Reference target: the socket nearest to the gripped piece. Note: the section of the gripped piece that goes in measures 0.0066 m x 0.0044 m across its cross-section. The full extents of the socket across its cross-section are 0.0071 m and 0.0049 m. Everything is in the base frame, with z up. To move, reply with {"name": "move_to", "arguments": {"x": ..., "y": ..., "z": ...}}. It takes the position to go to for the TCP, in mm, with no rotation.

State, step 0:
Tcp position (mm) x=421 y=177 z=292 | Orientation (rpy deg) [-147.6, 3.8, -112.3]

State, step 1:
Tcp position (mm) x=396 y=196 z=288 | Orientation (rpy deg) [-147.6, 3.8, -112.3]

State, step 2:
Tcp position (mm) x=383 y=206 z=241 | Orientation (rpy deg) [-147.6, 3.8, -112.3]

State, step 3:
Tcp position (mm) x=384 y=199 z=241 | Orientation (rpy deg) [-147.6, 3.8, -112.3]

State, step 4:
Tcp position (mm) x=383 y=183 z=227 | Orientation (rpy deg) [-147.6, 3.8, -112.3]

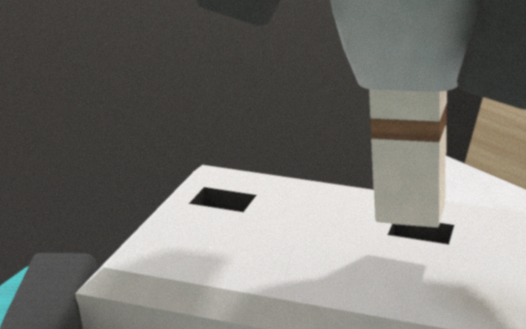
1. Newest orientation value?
[-147.6, 3.8, -112.3]
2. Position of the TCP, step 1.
x=396 y=196 z=288
